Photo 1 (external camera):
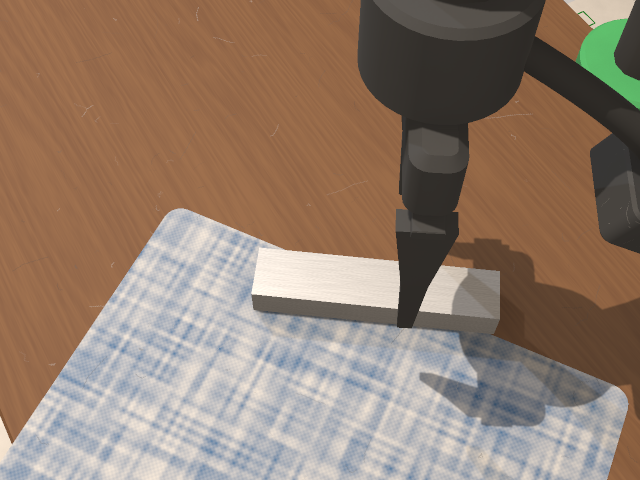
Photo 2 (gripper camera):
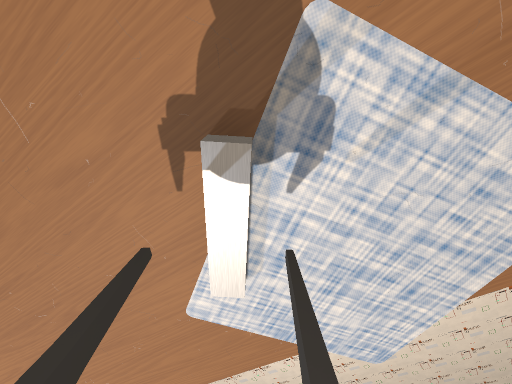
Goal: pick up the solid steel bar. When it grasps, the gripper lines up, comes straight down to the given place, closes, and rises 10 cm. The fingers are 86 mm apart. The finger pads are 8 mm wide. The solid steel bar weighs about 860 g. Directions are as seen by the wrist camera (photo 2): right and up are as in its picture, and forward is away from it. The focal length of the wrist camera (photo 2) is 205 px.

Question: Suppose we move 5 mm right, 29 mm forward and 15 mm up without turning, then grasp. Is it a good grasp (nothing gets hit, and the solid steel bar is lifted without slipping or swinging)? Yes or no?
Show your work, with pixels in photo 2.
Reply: Open fingertips: (176, 222) and (286, 223)
Their height above the table: 24 mm
Way in: clear.
Between the pads: nothing. They close 2 mm short of it.
Answer: No

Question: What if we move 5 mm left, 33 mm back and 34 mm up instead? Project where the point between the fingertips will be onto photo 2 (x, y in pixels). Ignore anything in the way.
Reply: (195, 202)

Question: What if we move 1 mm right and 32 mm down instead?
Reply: (220, 302)
